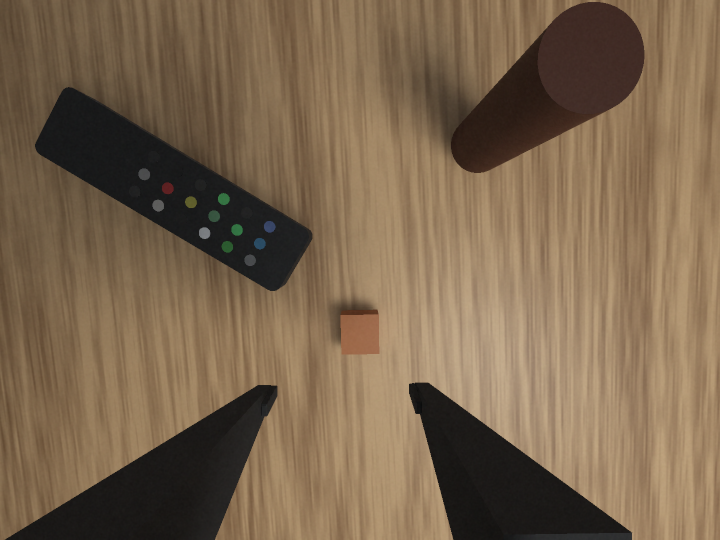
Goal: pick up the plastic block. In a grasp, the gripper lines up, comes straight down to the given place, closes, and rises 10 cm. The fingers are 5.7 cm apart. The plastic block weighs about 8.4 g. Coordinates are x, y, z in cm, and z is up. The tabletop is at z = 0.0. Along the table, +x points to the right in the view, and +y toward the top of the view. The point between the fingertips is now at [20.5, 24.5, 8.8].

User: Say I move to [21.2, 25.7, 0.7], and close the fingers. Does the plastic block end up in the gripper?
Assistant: Yes.

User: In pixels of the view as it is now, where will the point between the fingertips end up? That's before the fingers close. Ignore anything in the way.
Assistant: [359, 319]

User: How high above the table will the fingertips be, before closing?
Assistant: 0.7 cm

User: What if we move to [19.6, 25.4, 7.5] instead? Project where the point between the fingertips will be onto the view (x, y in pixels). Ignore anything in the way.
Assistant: [325, 358]

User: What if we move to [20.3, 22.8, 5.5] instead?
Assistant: [343, 392]

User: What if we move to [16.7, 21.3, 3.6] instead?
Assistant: [281, 402]

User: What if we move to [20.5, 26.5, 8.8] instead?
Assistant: [343, 343]

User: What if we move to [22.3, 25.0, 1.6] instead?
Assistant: [376, 332]

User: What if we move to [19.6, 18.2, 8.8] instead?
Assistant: [324, 522]

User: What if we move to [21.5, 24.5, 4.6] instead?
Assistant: [365, 357]
